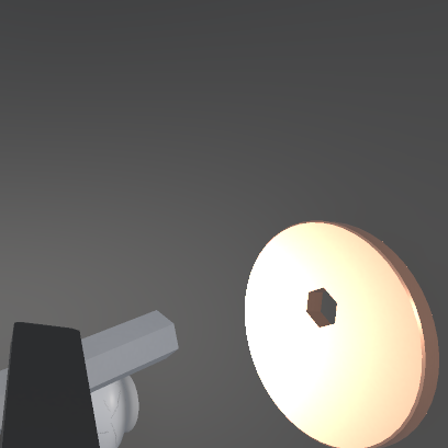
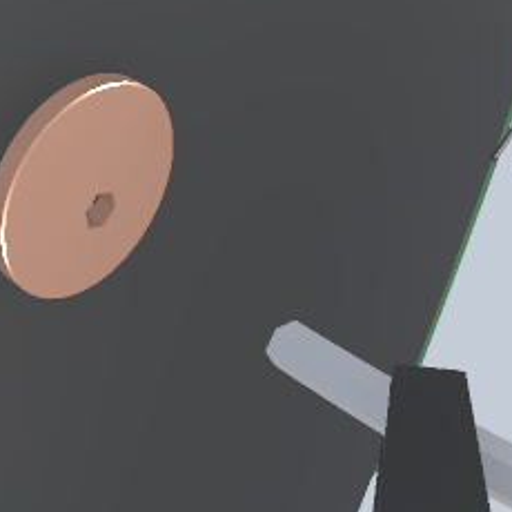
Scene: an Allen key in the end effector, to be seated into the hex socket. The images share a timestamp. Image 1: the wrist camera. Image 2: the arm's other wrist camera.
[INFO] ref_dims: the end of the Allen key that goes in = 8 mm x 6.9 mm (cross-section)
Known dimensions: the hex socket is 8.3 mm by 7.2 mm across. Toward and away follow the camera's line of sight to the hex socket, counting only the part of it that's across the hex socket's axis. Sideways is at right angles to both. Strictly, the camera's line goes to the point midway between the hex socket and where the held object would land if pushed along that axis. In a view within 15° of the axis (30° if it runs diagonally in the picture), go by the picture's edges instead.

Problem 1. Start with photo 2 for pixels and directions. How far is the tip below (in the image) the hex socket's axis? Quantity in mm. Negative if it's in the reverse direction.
2.6
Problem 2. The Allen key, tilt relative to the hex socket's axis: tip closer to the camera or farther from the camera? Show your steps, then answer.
If it were straight, the Allen key would be seen about 72° from end-on
It's seen about 56° from end-on
Its rear end leans 72 - 56 = 16° closer to the camera, so its tip points farther from the camera
So: Farther
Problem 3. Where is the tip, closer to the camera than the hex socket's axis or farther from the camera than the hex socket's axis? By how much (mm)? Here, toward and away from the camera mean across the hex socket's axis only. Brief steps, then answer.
Photo 2: tip at (282, 341), hex socket at (100, 210)
Photo 1: tip at (163, 333), hex socket at (321, 307)
Let g be the gap along the axis, d the offset away from photo 2's camera, and s the offset downward in photo 2
s ≈ 2.6 mm
In photo 2 it looks 33.9 mm out along the axis: 0.82 g + 0.57 d - 0.01 s = 33.9
In photo 1 it looks 4.1 mm across the axis (down is positive): -0.97 d - 0.23 s = 4.1
Solving: g = 44.7 mm, d = -4.8 mm
So: Closer, 4.8 mm
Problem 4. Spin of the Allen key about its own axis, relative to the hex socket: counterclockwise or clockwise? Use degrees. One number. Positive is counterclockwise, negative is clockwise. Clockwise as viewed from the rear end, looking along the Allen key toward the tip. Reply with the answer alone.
14
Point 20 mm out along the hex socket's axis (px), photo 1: (250, 307)
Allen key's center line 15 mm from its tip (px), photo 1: (98, 360)
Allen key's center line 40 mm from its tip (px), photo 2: (502, 470)
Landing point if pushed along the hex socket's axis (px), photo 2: (80, 213)
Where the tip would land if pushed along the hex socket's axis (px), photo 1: (339, 329)
